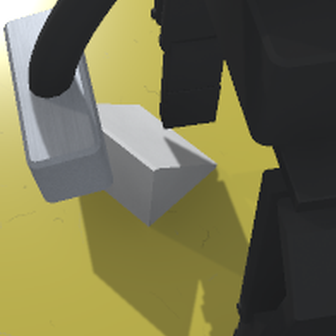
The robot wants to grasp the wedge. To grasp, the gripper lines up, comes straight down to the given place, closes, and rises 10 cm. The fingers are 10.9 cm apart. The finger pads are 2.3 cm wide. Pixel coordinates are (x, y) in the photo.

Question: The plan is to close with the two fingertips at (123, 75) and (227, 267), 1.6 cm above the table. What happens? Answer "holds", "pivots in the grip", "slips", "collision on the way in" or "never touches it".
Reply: holds
